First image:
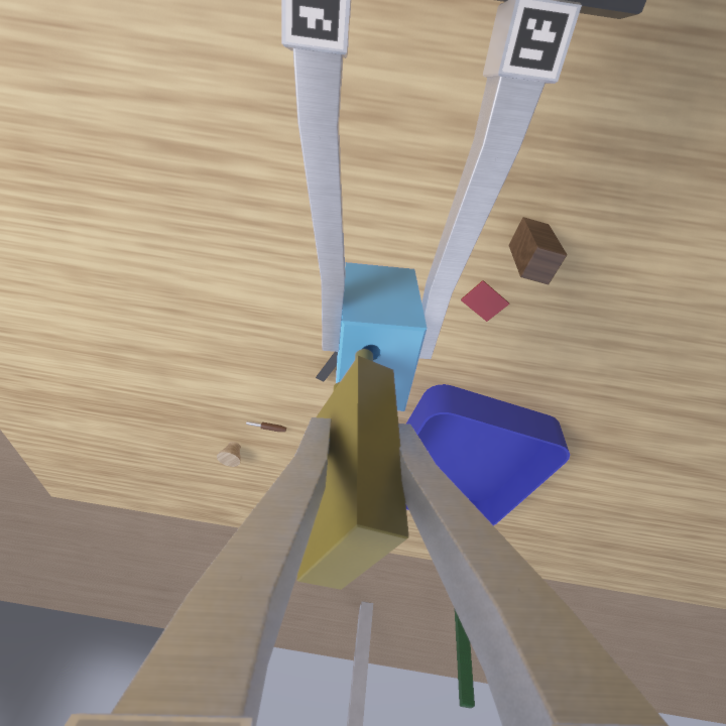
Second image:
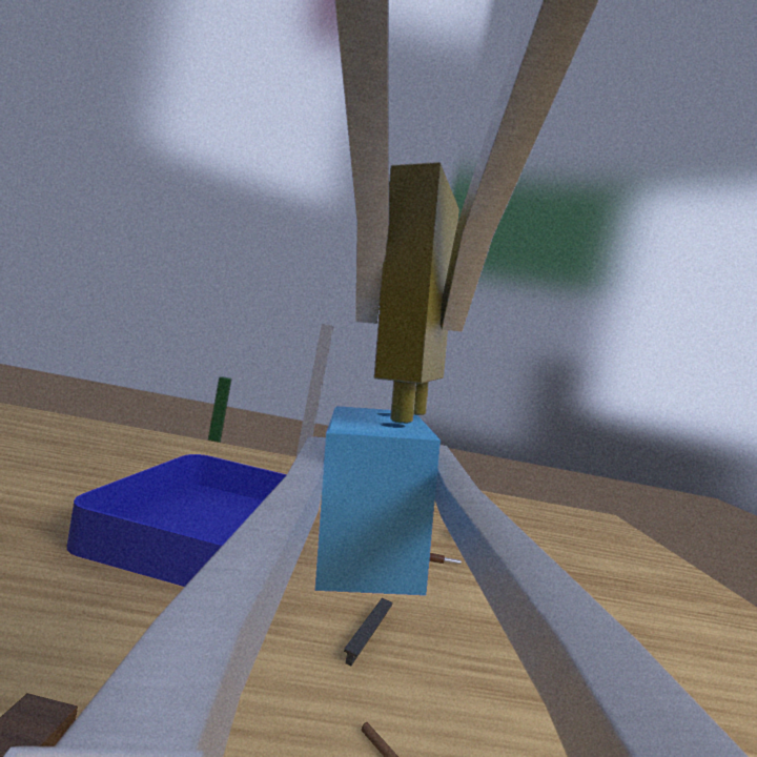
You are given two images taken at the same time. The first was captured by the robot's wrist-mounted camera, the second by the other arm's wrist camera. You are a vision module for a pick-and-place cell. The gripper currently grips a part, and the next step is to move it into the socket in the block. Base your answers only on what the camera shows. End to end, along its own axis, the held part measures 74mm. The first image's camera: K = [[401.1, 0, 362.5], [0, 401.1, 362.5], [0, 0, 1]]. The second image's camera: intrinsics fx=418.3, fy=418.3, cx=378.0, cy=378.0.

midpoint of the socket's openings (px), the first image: (368, 370)
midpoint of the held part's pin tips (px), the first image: (352, 371)
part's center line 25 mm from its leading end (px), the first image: (351, 419)
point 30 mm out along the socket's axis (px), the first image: (369, 429)
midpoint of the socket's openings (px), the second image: (389, 419)
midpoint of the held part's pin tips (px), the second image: (409, 417)
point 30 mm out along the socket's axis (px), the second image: (397, 328)
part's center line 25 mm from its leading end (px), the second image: (415, 341)
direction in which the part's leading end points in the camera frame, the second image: [-0.08, 0.99, 0.07]
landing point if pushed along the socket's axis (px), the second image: (408, 421)
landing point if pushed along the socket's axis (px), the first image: (352, 369)
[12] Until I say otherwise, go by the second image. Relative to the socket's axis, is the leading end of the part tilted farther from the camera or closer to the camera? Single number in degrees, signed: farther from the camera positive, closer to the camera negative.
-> 0
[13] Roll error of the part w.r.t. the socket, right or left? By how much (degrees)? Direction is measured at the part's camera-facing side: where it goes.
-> 22 deg left
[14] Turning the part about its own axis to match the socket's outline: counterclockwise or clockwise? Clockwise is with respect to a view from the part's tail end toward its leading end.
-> counterclockwise
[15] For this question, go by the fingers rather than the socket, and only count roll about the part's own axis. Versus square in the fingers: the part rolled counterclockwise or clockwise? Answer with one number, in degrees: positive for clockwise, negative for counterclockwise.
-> 22
